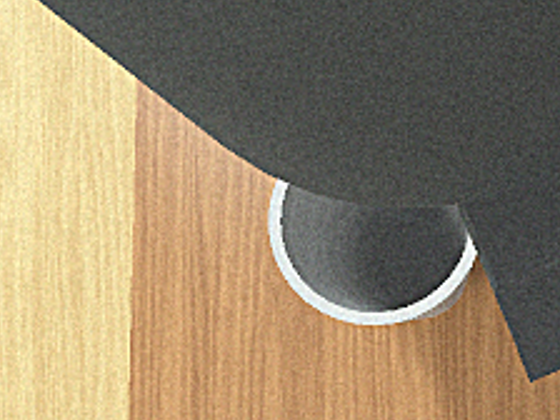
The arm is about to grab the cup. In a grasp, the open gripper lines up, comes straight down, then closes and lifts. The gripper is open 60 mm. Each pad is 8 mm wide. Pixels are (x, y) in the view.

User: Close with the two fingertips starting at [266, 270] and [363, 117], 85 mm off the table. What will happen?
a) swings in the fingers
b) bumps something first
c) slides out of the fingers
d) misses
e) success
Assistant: c
